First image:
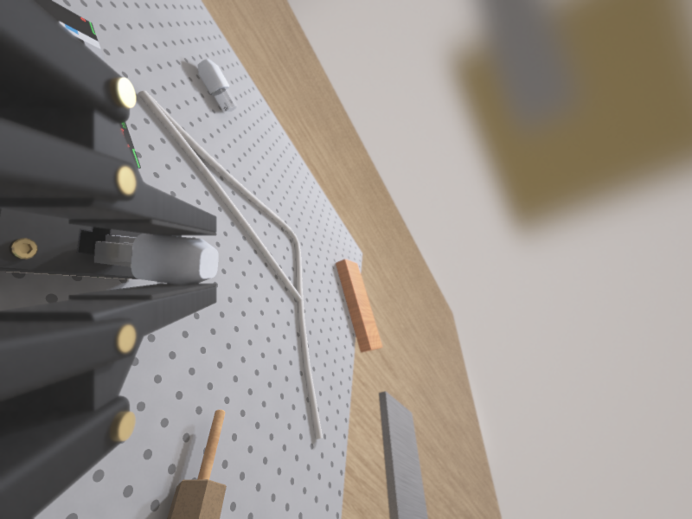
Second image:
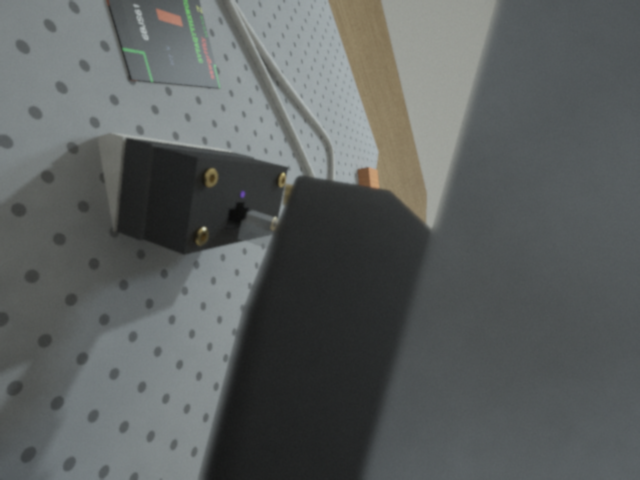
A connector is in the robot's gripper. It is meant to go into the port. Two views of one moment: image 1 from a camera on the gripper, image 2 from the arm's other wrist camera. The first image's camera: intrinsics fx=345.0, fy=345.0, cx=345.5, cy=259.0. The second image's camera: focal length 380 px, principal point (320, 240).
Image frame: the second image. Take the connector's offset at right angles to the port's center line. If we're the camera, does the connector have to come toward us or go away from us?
toward us

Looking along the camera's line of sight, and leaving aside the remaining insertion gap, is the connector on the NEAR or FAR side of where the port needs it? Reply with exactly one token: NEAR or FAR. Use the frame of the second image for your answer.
FAR

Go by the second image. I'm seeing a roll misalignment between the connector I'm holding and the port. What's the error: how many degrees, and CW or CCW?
6° CCW

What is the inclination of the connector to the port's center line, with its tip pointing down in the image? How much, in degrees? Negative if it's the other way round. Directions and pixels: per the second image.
-2

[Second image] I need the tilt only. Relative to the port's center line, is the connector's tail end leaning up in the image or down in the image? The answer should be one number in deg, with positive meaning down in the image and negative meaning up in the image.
2

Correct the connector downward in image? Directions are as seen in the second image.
No

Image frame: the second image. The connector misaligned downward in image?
Yes

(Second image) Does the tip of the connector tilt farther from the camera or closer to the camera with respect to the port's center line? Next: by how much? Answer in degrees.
closer, 11°
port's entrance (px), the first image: (100, 243)
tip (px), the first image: (111, 252)
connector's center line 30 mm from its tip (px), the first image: (189, 261)
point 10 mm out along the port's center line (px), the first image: (119, 243)
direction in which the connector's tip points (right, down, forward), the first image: [-0.97, -0.10, 0.24]
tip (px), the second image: (246, 225)
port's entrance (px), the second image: (237, 217)
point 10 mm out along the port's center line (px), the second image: (261, 225)
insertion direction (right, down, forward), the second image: [-0.90, -0.28, 0.34]
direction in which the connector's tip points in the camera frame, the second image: [-0.94, -0.32, 0.15]
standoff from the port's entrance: 2.7 mm
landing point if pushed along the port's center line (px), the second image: (240, 223)
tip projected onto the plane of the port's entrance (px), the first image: (105, 252)

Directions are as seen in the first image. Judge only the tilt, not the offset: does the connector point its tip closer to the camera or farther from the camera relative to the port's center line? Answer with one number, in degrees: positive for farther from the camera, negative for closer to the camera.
-10

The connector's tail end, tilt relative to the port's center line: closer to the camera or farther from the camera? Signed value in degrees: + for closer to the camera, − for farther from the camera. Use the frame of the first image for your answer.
-10
